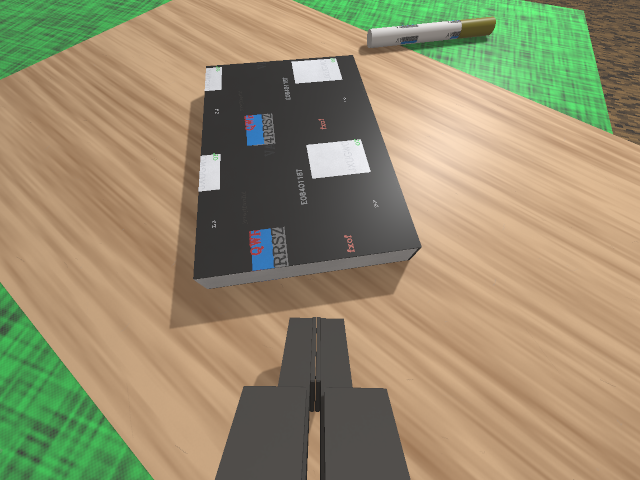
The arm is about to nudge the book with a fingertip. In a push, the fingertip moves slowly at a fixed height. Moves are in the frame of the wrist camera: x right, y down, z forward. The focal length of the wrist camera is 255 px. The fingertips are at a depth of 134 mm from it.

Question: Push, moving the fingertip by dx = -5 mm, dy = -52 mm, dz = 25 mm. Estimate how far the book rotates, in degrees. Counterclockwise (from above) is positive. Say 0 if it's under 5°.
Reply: 0
